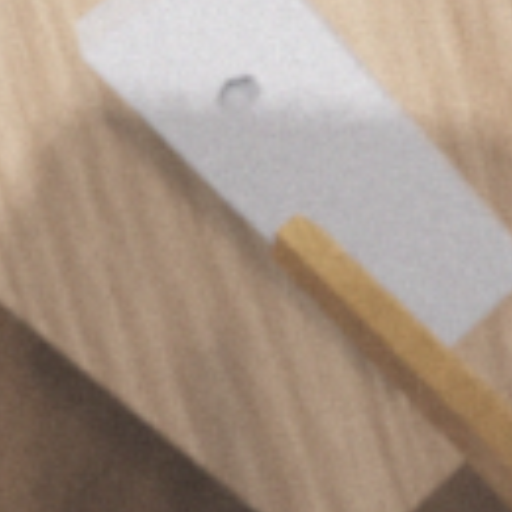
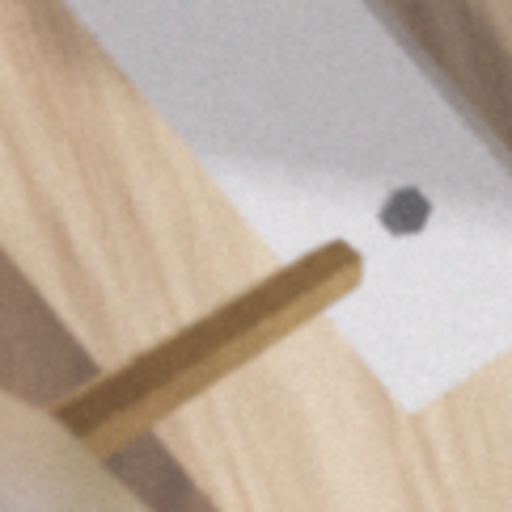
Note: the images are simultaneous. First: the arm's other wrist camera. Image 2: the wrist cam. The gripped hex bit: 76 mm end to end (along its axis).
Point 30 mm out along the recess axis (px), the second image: [328, 273]
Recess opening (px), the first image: [239, 94]
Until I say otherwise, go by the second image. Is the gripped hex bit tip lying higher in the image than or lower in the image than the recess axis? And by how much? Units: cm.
0.00 cm
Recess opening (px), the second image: [404, 212]
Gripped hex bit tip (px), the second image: [339, 265]
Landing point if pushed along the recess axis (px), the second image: [404, 212]
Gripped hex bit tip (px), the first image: [292, 237]
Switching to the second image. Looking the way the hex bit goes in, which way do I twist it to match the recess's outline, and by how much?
Clockwise, 14°
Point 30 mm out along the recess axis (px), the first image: [300, 260]
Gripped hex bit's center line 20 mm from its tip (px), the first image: [400, 344]
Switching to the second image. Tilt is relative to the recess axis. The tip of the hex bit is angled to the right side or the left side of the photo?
It is angled to the right side.
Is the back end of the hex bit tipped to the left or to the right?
left
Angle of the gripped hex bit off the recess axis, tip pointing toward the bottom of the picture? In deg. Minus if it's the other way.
-8
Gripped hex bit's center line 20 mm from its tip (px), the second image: [207, 348]
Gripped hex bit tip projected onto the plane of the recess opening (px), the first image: [239, 94]
